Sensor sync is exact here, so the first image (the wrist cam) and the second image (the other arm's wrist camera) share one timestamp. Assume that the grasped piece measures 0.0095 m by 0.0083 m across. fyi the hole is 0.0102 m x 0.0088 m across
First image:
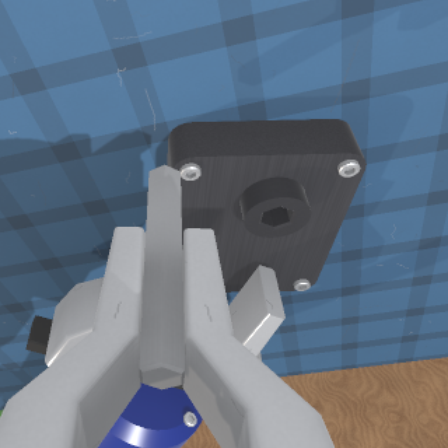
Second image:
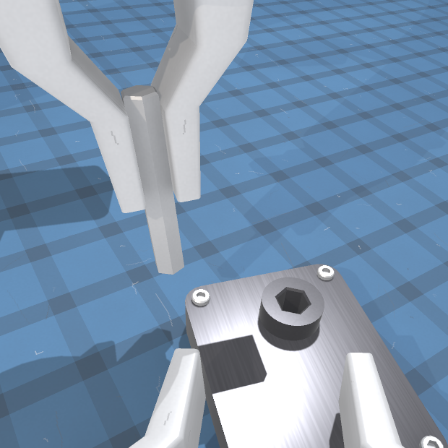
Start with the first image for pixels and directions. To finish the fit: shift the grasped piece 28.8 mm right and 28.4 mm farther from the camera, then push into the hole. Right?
No. Tilt the grasped piece's back end 2° right and 7° farther from the camera, pivoting on its tip. Then make that move, and slide it straight in.
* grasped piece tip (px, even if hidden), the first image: x=164, y=176
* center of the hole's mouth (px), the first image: x=277, y=218
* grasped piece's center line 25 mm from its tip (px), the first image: x=163, y=250
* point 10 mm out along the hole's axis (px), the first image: x=284, y=246
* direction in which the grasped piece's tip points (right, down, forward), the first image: [0.06, -0.62, 0.78]
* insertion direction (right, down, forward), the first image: [-0.01, -0.70, 0.71]
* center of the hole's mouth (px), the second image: x=293, y=300
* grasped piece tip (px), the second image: x=170, y=266
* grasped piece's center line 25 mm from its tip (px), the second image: x=158, y=199
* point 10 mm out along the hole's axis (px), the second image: x=298, y=278
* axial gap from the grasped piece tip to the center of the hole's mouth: 1.7 mm
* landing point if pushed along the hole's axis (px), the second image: x=170, y=270
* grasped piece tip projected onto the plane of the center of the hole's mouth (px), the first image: x=164, y=171
